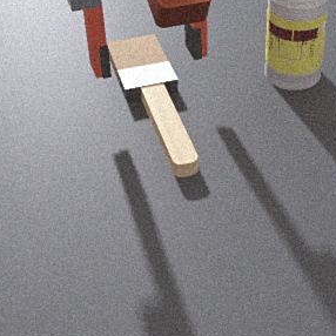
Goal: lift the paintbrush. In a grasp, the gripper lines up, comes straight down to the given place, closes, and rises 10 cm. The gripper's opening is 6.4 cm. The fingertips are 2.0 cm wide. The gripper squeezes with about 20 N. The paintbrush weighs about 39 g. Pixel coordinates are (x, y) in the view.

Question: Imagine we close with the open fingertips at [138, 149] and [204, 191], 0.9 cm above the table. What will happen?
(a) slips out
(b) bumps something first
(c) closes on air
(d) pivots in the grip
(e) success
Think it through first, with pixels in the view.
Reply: Way in: clear.
The fingers overlap it by 0.3 cm from their tips.
They meet a corner or a slope.
That's too steep for friction to hold.
Answer: a
